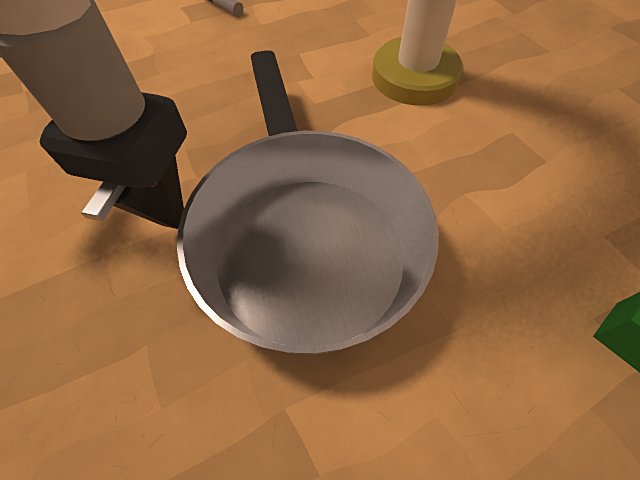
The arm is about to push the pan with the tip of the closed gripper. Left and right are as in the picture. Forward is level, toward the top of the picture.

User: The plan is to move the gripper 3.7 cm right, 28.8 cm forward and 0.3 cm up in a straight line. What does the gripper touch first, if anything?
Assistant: Nothing
